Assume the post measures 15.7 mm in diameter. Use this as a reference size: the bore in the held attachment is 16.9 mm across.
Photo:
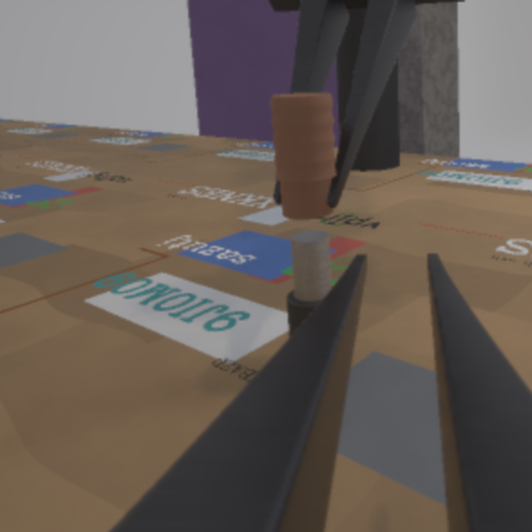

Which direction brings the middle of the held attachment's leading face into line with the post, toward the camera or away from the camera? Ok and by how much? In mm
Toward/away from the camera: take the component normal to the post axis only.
Unclear from this view: somewhere between 9.0 mm toward and 2.0 mm away. I'd look again from closer, or from another side.
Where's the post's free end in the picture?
(309, 236)
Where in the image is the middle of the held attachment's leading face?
(308, 212)
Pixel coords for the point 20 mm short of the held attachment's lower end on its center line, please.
(305, 165)
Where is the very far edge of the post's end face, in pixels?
(309, 230)
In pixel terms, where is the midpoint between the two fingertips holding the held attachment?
(304, 204)
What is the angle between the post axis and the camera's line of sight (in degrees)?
73°
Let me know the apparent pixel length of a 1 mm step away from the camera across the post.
0.7
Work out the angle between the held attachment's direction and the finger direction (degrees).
42°
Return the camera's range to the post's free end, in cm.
23.8 cm
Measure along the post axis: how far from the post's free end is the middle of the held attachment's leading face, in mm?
10.0 mm
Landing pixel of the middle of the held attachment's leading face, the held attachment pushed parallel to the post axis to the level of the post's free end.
(309, 236)
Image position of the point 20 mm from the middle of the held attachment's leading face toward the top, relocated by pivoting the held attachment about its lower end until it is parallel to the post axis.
(305, 165)
